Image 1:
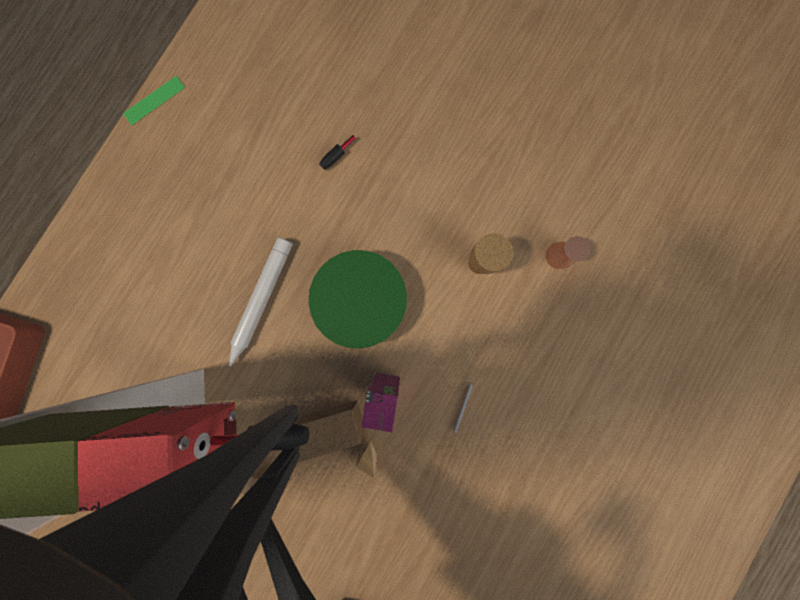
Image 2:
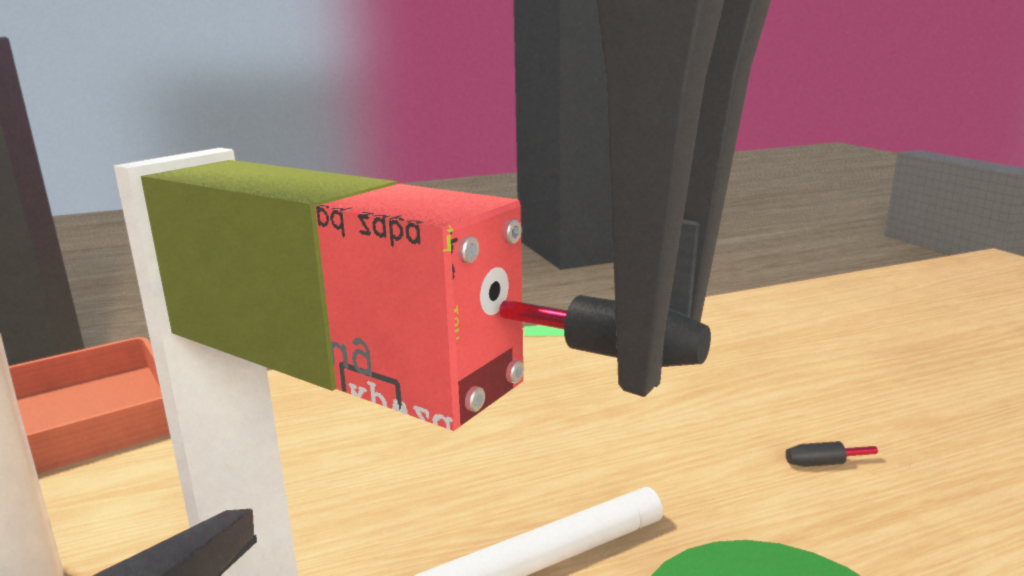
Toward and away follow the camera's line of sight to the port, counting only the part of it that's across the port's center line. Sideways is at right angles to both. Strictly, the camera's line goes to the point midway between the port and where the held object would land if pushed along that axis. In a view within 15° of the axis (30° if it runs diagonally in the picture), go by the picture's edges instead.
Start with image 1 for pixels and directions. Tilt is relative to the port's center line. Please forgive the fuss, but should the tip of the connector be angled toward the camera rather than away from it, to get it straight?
Yes
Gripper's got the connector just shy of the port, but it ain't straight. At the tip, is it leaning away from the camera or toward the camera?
Away
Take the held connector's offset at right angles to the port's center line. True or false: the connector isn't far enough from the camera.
False
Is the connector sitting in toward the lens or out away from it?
out
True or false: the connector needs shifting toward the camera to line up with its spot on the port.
True
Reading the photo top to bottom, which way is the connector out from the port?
Toward the top
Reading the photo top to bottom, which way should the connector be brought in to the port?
Toward the bottom
